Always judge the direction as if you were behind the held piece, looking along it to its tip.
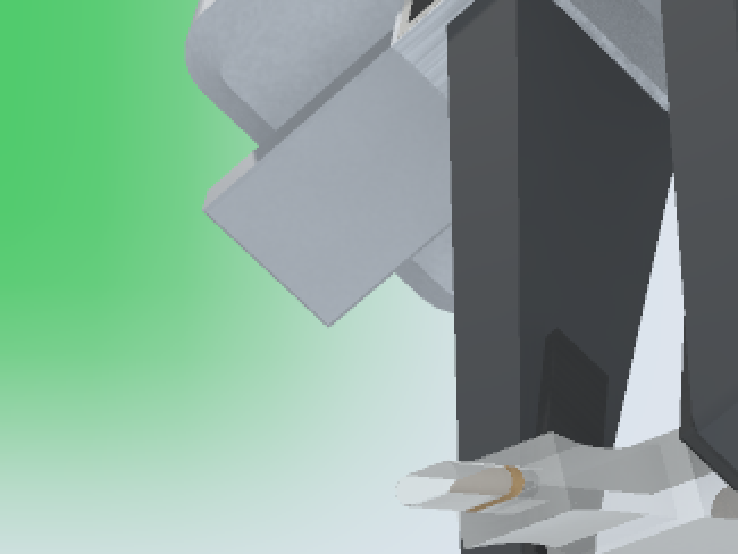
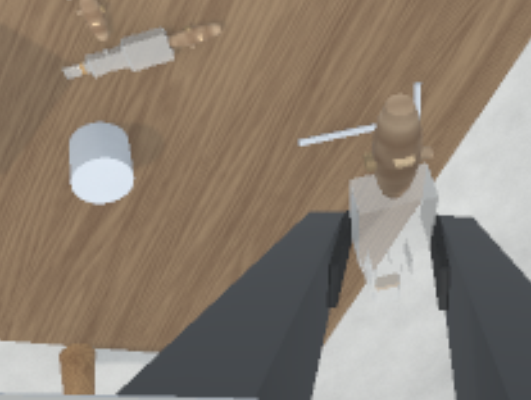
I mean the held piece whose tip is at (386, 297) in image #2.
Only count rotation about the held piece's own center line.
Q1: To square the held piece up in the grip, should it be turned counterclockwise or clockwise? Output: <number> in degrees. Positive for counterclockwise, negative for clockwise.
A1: -17.4
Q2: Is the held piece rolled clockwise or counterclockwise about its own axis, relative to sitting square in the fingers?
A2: Counterclockwise
